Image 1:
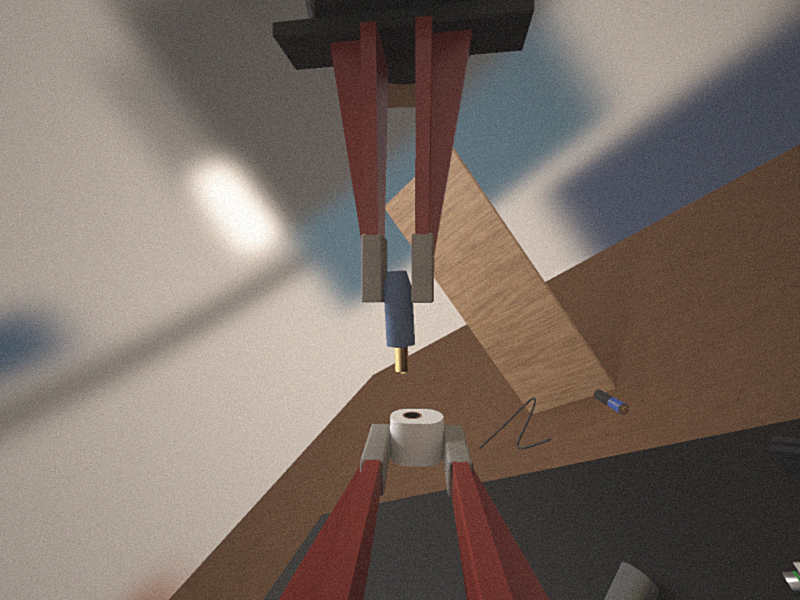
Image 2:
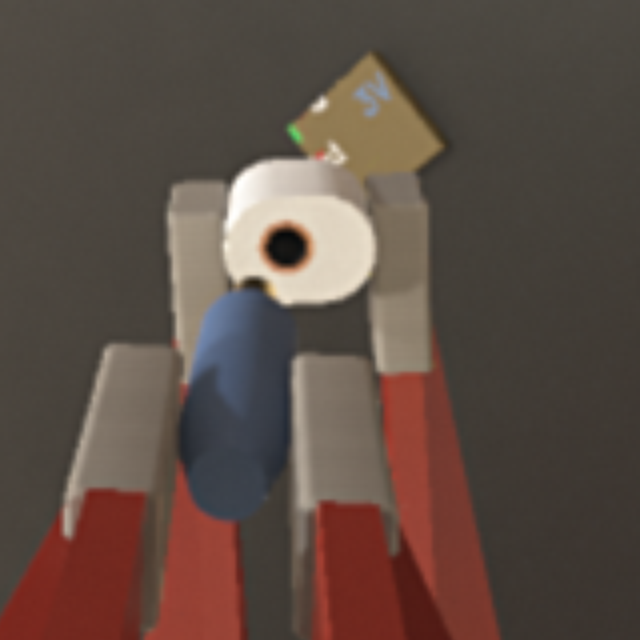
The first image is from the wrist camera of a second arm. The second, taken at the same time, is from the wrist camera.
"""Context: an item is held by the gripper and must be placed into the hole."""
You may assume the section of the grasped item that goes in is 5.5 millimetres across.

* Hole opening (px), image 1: [412, 415]
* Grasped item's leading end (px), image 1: [402, 372]
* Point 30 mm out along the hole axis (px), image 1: [412, 339]
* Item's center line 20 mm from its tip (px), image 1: [399, 322]
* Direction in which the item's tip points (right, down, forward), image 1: [0.05, 1.00, 0.05]
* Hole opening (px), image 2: [286, 247]
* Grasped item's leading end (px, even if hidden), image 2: [255, 293]
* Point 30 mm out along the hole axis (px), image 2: [290, 349]
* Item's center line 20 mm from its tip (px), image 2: [243, 375]
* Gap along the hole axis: 16.7 mm
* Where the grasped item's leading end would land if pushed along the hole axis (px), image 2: [256, 242]
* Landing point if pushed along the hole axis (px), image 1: [402, 414]

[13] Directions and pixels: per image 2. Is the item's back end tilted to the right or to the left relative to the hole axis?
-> Left

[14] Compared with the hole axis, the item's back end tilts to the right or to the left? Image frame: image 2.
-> Left

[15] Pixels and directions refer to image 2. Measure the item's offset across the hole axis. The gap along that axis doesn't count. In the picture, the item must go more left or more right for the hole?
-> More right

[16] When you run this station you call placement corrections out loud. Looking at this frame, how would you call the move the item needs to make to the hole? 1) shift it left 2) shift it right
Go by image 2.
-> 2
